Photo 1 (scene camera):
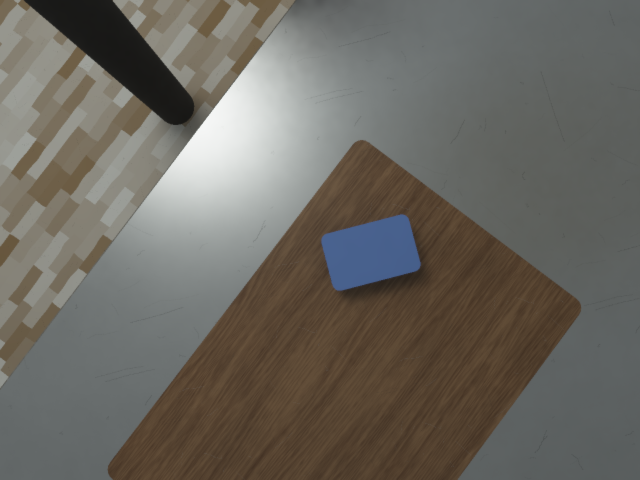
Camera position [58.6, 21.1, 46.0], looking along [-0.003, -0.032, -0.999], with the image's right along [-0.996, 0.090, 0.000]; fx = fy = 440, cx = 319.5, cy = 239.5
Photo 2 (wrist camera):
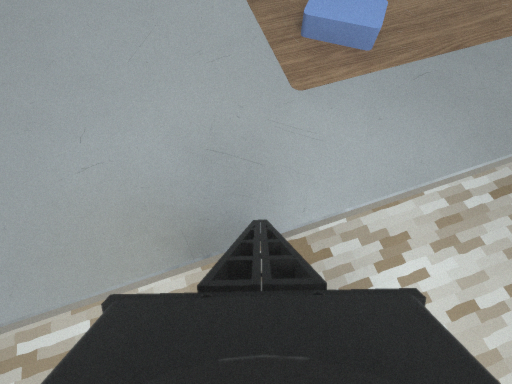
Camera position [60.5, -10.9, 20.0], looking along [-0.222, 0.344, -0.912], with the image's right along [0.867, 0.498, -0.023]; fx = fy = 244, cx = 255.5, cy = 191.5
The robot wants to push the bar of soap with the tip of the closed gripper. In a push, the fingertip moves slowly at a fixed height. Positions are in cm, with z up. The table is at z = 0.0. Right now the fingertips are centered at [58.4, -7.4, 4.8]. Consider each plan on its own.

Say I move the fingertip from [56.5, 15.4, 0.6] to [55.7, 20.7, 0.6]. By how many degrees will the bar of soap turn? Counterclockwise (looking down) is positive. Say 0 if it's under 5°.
20

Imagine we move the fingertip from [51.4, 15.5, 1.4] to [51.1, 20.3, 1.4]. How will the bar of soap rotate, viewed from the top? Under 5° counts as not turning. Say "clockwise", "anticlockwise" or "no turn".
clockwise

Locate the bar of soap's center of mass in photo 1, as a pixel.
[369, 252]

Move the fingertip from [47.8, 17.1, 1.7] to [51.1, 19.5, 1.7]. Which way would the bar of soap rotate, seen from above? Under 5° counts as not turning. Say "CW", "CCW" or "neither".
neither

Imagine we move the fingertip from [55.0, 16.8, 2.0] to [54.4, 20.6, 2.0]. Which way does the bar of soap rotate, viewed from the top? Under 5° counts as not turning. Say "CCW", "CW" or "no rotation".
CCW

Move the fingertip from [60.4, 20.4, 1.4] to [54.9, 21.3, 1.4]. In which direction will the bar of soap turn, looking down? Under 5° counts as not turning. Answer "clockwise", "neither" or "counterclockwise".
neither

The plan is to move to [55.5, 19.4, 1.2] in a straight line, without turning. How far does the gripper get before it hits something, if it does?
About 25.9 cm
